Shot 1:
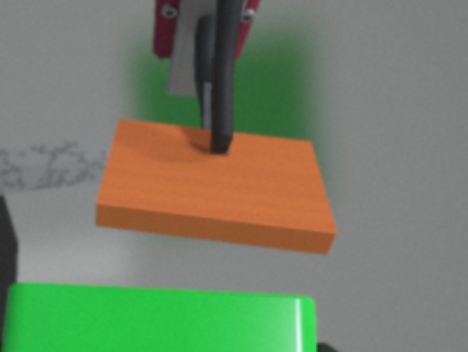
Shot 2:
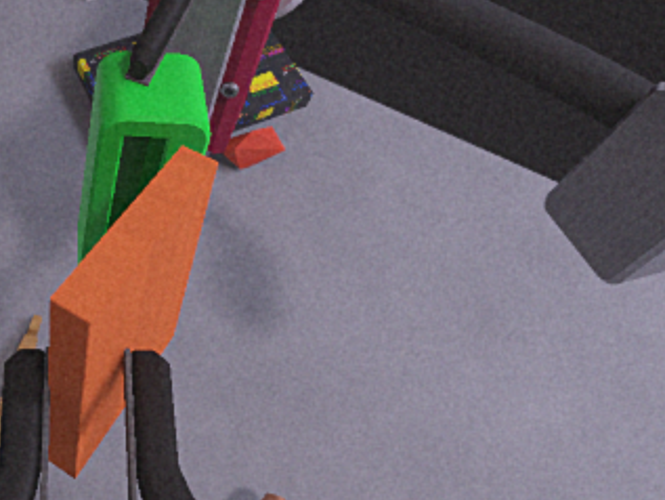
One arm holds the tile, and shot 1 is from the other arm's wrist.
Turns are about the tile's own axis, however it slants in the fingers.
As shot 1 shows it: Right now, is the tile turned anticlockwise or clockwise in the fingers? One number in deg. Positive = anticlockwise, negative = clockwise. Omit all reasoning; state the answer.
2
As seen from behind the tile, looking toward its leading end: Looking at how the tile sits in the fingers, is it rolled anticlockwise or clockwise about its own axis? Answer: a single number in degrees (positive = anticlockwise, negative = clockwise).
-2
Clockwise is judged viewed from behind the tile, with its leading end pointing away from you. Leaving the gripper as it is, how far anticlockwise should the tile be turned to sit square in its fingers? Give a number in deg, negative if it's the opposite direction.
2
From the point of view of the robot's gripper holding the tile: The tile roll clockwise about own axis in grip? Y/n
Yes
